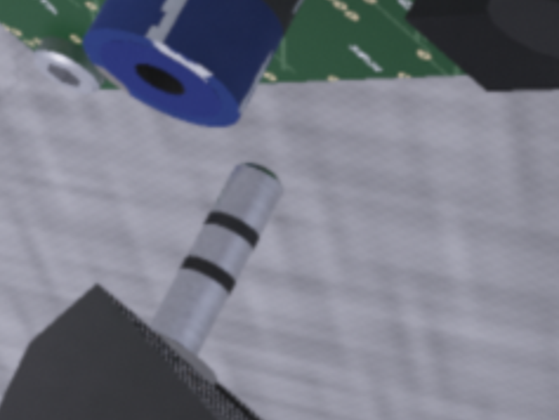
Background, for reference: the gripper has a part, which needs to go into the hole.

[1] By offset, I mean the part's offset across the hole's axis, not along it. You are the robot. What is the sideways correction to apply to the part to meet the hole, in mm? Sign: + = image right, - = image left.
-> -8.9 mm

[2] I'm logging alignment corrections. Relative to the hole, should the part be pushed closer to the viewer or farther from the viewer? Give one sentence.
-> It should be pushed farther from the viewer.

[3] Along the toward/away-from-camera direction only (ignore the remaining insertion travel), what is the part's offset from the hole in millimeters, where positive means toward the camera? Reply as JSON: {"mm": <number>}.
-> {"mm": 4.7}
